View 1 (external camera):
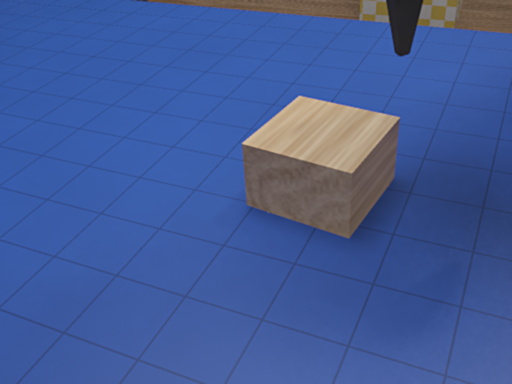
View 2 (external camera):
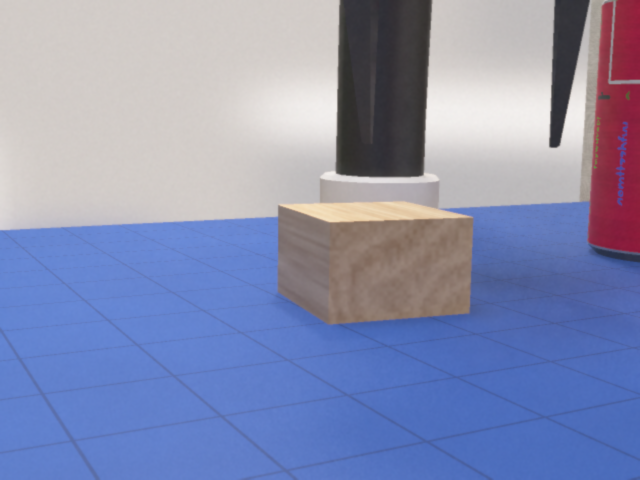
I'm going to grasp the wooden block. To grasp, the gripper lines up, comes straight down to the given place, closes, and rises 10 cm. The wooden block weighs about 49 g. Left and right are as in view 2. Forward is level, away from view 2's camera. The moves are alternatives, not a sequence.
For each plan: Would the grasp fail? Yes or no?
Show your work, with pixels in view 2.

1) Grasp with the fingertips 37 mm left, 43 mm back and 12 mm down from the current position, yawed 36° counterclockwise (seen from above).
Open fingertips: [276, 186] and [453, 181]
Their height above the table: 42 mm
Way in: clear.
Between the pads: nothing. They close 9 mm short of it.
Answer: Yes

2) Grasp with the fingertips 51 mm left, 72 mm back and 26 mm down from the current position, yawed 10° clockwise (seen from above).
Open fingertips: [228, 231] and [436, 246]
Their height above the table: 27 mm
Way in: clear.
The fingers overlap it by 5 mm from their tips.
They only catch its edge, so the first finger pushes it aside.
Answer: Yes

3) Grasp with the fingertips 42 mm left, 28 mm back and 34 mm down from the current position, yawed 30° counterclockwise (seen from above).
Open fingertips: [259, 245] and [434, 238]
Their height above the table: 19 mm
Way in: clear.
The fingers overlap it by 13 mm from their tips.
Width at the pads: 50 mm
Once gripped, the pads press on it head-on.
Weight: about 49 g
Center of mass: [369, 256], 14 mm horizontally from the middle of where it's gripped
The pads can hold that.
Answer: No
